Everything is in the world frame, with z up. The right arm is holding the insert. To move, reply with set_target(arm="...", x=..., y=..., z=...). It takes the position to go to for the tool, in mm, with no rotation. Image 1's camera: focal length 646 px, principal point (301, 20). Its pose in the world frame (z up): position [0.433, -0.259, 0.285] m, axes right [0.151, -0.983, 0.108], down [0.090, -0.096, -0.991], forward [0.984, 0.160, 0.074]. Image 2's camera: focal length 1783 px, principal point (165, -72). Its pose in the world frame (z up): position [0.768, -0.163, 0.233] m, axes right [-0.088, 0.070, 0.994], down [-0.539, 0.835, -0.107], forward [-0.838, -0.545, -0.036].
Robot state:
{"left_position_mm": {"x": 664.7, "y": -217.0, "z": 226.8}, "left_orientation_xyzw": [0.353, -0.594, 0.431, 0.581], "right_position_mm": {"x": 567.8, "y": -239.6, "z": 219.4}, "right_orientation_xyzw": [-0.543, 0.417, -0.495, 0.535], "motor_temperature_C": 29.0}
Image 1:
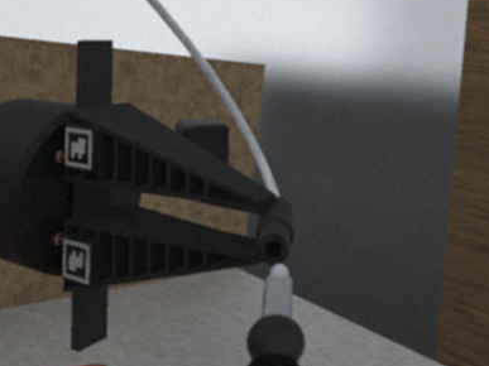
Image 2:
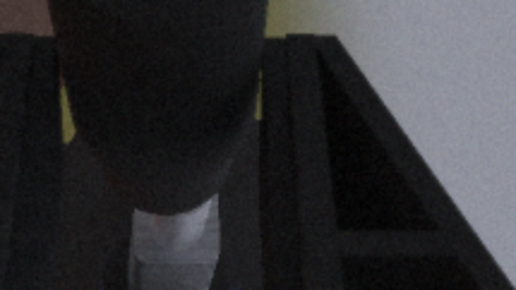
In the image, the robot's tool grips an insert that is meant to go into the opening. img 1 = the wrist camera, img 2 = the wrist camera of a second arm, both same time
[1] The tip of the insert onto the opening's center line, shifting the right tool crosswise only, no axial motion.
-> set_target(arm="right", x=567.5, y=-237.2, z=217.9)

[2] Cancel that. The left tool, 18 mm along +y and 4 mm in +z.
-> set_target(arm="left", x=664.7, y=-199.0, z=230.8)

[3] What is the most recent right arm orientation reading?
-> [-0.543, 0.417, -0.495, 0.535]
